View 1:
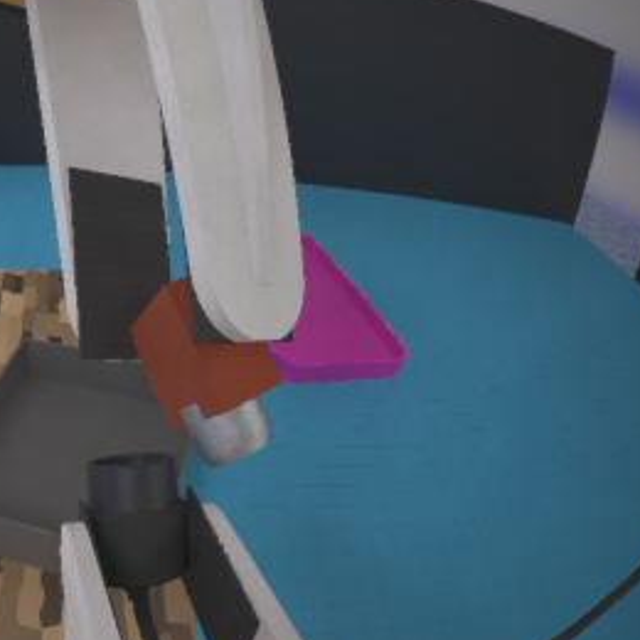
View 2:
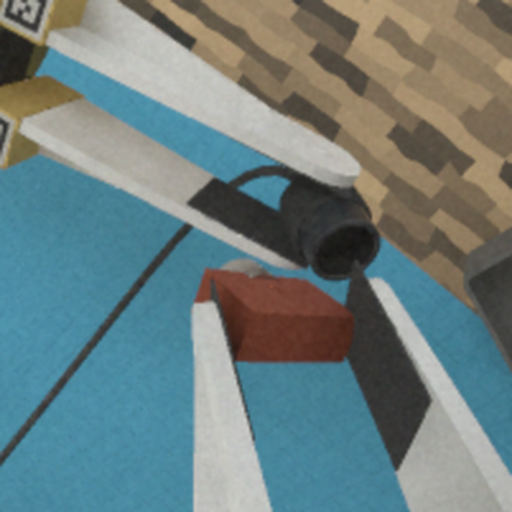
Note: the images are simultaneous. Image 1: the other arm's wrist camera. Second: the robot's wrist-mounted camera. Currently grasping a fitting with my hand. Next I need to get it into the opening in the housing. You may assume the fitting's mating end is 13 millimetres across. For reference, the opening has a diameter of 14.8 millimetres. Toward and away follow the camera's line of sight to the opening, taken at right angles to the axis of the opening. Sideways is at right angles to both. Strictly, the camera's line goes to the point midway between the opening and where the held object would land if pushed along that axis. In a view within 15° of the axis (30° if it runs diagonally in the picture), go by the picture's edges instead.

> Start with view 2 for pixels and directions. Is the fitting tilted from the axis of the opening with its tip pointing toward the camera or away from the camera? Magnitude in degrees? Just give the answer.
6° away
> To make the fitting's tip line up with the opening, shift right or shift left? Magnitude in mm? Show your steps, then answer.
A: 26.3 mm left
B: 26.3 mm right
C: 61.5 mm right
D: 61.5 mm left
Tip at (234, 281), opening at (346, 252)
Gap along the axis ≈ 2.0 mm
Pushed straight in, it lands at (233, 275)
Its miss has a component of 113.1 px left
Scale that way ≈ 4.3 px/mm
Offset = 113.1 / 4.3 = 26.3 mm
Final answer: B
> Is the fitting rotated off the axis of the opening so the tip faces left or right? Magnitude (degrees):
19° left
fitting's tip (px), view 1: (241, 453)
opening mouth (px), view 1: (130, 458)
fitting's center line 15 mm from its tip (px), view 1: (204, 371)
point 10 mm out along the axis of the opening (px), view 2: (361, 278)
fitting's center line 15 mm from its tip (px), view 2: (267, 309)
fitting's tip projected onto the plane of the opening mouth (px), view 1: (242, 465)
